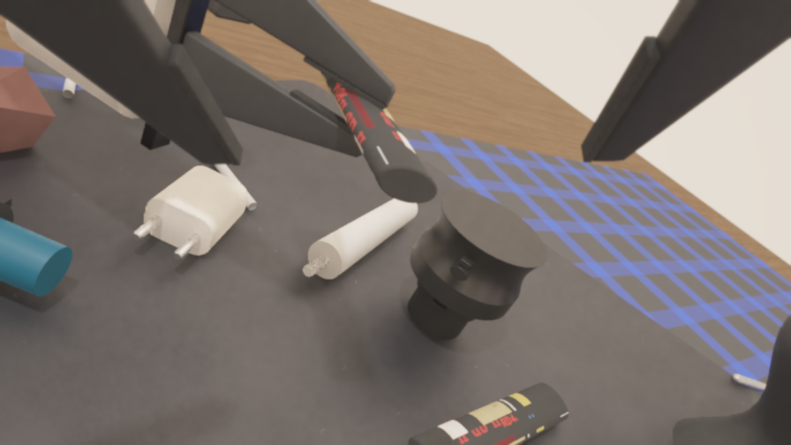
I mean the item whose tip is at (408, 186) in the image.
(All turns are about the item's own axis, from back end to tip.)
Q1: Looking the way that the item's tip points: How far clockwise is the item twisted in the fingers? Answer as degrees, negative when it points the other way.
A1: -8.0

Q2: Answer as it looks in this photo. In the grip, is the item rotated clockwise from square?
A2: yes

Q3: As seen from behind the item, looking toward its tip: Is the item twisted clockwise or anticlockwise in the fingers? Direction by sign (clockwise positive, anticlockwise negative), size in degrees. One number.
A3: -8.0
